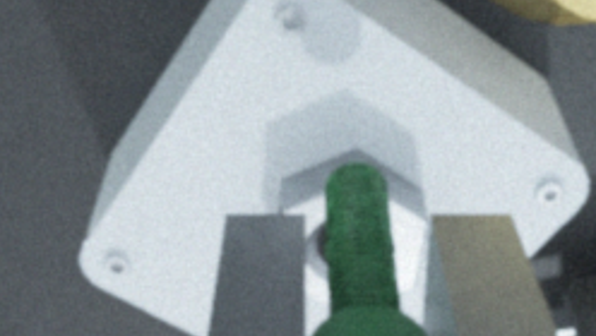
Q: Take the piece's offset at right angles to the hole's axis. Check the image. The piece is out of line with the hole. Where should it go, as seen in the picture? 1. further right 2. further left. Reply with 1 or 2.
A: 2
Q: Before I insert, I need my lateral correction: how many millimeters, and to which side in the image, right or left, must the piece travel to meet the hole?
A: 1 mm, left
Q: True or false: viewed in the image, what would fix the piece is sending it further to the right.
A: False
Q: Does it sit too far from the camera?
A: No.
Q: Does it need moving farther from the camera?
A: Yes.
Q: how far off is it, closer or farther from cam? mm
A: closer, 13 mm
